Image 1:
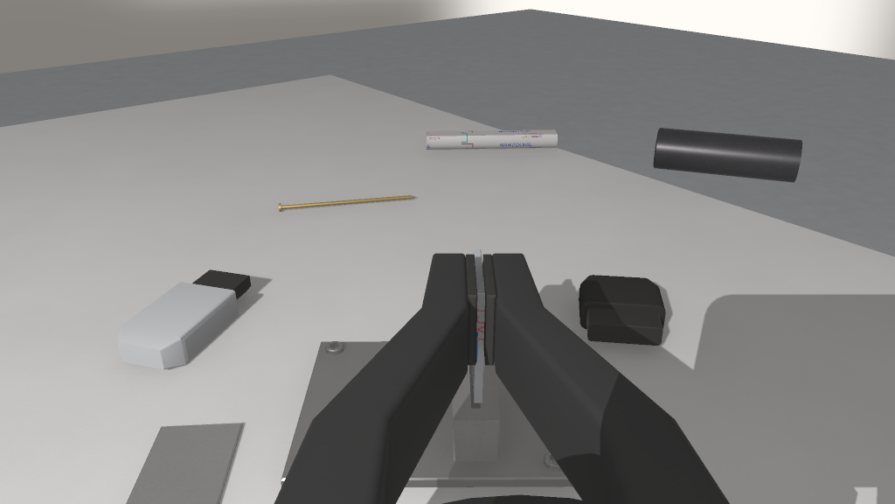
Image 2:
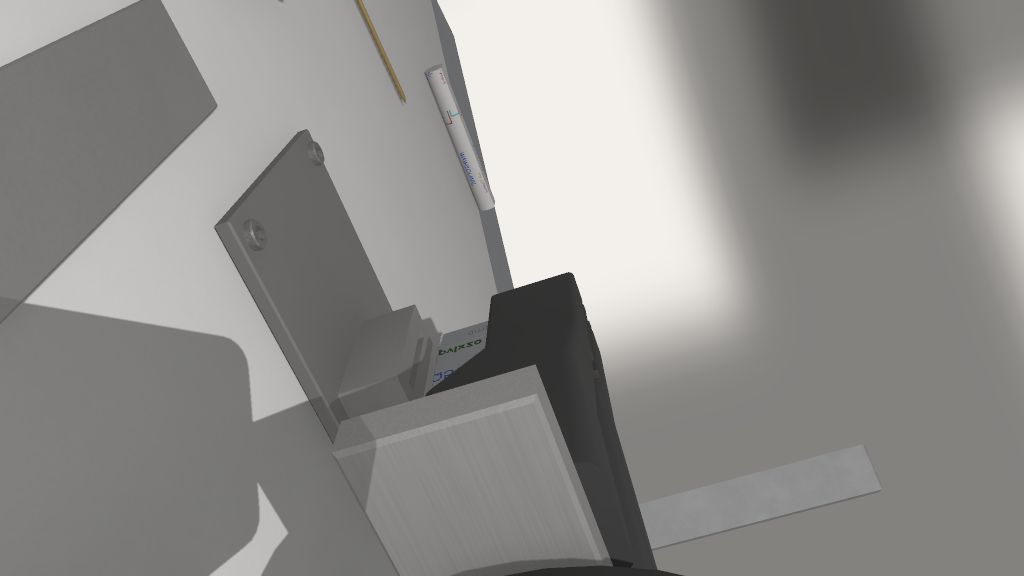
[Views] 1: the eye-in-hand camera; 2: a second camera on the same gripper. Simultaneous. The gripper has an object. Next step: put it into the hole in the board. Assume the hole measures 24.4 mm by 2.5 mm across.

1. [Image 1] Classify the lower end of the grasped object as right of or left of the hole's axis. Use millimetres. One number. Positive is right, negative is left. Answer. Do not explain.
0.5

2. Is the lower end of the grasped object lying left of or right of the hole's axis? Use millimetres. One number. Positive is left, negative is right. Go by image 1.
-0.5

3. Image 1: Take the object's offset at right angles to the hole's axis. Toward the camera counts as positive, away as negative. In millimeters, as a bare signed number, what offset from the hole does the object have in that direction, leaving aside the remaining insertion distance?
5.4

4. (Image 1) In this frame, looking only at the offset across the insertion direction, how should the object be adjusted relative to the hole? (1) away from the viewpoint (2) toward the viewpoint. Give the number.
1

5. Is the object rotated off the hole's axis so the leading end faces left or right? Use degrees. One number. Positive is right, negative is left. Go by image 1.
0

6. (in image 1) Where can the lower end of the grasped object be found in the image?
(476, 375)

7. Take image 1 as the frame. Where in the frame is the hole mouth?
(474, 380)

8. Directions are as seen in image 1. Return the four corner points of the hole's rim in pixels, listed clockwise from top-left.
(468, 355), (477, 355), (480, 408), (471, 408)

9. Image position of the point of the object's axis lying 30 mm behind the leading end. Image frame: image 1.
(478, 276)

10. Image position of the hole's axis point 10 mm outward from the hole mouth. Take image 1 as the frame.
(474, 350)

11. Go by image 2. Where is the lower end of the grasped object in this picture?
(437, 365)

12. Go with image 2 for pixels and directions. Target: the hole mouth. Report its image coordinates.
(416, 358)

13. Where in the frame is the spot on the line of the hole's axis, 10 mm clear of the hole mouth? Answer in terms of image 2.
(457, 346)

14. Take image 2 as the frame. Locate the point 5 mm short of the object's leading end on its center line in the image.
(458, 359)

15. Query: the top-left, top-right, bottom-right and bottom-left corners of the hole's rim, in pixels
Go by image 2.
(420, 328), (423, 337), (413, 392), (408, 383)

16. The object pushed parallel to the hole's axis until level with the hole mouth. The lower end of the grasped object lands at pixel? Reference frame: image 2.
(414, 372)

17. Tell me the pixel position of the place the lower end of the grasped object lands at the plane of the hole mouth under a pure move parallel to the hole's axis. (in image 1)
(476, 392)
